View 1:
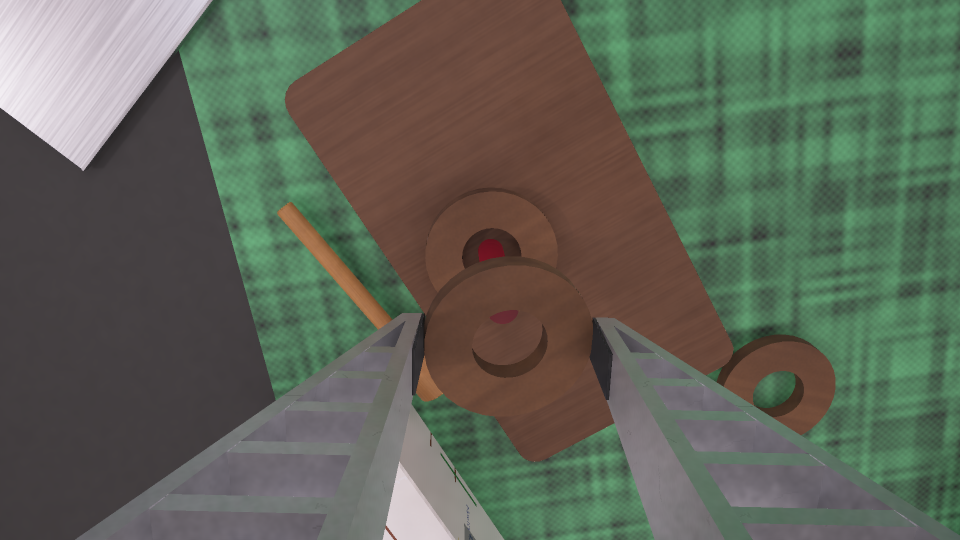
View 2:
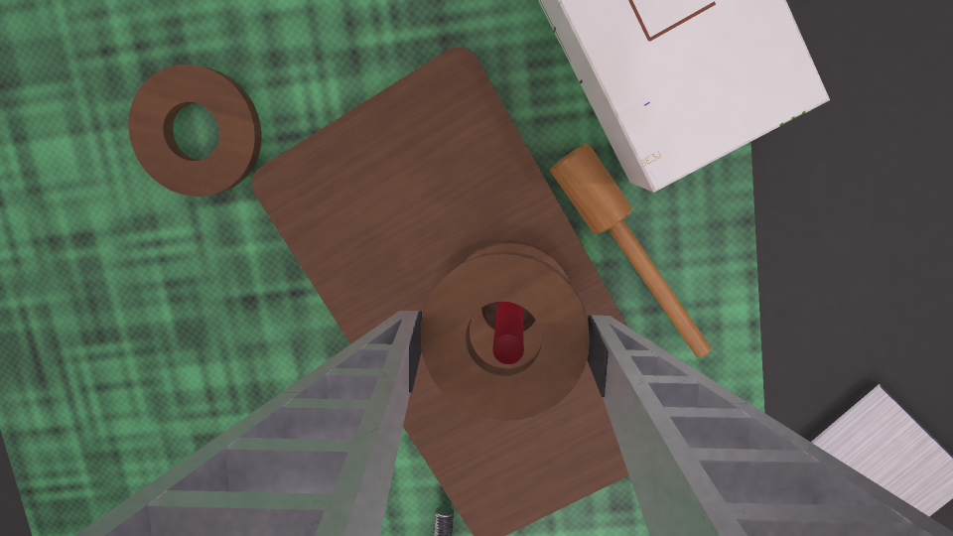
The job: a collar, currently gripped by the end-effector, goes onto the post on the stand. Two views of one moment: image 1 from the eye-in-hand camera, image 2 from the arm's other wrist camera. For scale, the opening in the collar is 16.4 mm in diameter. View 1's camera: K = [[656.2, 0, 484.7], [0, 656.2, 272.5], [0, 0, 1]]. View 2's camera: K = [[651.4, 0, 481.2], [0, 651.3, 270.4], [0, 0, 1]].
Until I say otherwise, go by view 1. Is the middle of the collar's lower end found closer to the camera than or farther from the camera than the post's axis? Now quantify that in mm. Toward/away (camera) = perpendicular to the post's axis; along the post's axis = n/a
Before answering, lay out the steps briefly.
View 1: leading end at [506, 332], post at [502, 309]
View 2: leading end at [505, 333], post at [508, 349]
Let g be the gap along the axis, d the offset away from view 1's camera, and s the offset to the right in view 1
s ≈ -0.4 mm
In view 1 it looks 5.2 mm out along the axis: 0.39 g + 0.92 d = 5.2
In view 2 it looks -3.6 mm out along the axis: 0.32 g - 0.92 d + 0.22 s = -3.6
Solving: g = 2.4 mm, d = 4.6 mm
Answer: 4.6 mm farther
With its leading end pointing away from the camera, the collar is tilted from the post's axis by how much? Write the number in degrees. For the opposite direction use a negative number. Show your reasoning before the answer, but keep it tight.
Leading end at [506, 332]
10 mm back along its center line: [514, 355]
If it were straight, that would be at [510, 353]
The difference has a component of 3.2 px farther from the camera
At about 4.34 px/mm, that's 3.2 / 4.34 = 0.7 mm
Its tail end leans asin(0.7 / 10) = 4° that way, so its leading end points closer to the camera
Answer: -4
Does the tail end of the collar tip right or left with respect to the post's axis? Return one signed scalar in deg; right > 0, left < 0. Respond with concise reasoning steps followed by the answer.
Leading end at [506, 332]
10 mm back along its center line: [514, 355]
If it were straight, that would be at [510, 353]
The difference has a component of 3.3 px right
At about 4.84 px/mm, that's 3.3 / 4.84 = 0.7 mm
Its tail end leans asin(0.7 / 10) = 4° that way, so its leading end points left
Answer: 4
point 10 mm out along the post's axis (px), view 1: [506, 327]
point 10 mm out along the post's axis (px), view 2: [507, 364]
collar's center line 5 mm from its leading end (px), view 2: [503, 338]
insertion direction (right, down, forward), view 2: [0.06, -0.20, 0.98]
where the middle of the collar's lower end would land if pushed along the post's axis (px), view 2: [505, 329]
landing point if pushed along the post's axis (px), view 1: [505, 328]
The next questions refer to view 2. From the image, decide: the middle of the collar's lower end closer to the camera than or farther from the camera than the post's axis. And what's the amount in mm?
4.6 mm closer
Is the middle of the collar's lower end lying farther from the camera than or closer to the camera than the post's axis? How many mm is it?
4.6 mm closer
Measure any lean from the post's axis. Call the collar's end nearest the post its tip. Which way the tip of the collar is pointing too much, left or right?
It points too much to the right.
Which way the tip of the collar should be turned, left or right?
It should be turned to the left.
